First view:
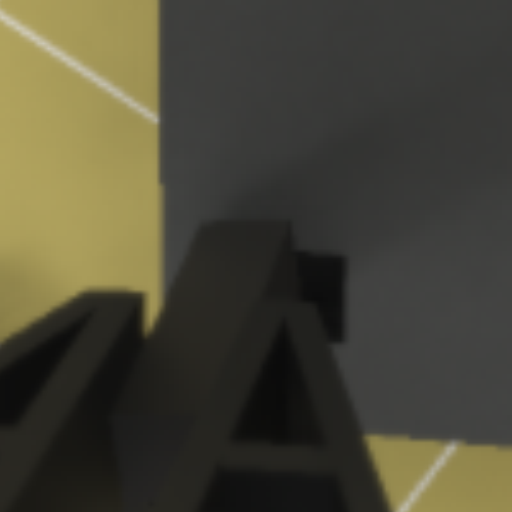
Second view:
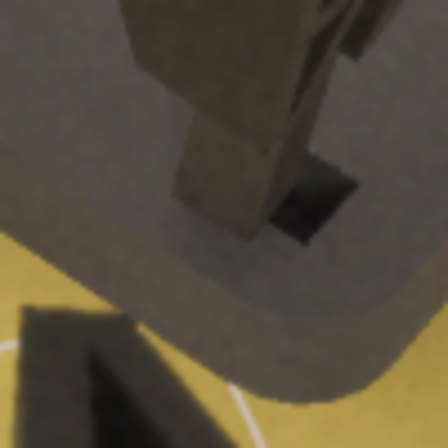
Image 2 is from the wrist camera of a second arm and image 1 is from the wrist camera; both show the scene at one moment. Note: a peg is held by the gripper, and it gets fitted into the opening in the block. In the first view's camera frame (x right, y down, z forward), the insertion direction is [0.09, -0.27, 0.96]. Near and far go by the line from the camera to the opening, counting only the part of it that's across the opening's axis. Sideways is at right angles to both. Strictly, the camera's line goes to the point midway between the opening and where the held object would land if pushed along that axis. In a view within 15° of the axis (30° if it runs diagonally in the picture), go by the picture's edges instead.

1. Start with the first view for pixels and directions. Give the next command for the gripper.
Tilt the peg's rear end 5° left and 3° closer to the camera, pivoting on its tip. Turn it 6° clockwise, as seen from its rear end. Move the peg 4.6 mm right and 1.2 mm farther from the camera. Then guide it straight in.
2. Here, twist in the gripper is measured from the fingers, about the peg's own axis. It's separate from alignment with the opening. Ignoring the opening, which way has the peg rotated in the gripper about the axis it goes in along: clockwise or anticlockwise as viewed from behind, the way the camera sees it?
anticlockwise
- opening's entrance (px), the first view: (297, 296)
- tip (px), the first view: (251, 260)
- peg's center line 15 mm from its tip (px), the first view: (208, 366)
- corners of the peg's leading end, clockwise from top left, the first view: (201, 221), (291, 219), (301, 298), (212, 300)
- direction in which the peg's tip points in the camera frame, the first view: [0.04, -0.36, 0.93]
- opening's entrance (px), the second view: (291, 187)
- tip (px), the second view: (232, 190)
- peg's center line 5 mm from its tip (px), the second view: (244, 151)
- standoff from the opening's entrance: 0.6 mm
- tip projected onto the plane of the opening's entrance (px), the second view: (232, 195)
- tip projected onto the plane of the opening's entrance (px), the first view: (253, 257)
